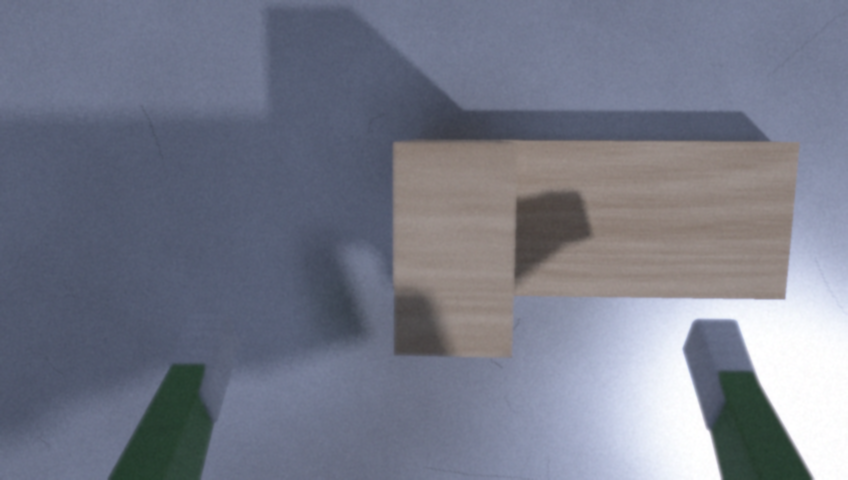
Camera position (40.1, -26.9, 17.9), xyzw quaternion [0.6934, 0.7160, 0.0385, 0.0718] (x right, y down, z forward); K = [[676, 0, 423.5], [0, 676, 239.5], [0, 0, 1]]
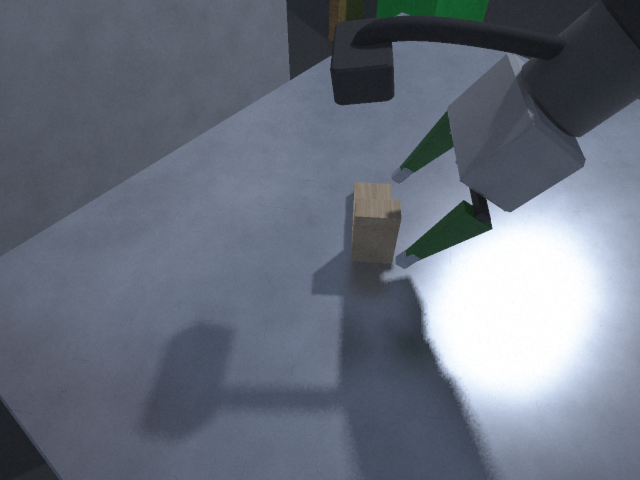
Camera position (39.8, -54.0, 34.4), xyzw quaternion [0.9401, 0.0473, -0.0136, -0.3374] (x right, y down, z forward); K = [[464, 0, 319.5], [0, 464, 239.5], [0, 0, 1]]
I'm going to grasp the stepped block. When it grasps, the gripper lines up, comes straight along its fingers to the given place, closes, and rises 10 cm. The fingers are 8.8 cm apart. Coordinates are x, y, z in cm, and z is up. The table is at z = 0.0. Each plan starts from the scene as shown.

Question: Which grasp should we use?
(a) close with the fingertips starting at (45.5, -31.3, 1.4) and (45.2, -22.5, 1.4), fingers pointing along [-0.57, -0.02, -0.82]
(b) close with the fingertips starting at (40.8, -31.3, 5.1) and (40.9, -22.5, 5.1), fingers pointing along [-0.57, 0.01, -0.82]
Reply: (b)

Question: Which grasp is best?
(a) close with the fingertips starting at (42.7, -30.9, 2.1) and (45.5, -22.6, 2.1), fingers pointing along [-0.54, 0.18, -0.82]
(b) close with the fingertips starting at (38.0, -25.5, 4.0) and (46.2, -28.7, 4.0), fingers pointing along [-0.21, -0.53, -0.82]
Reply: (b)
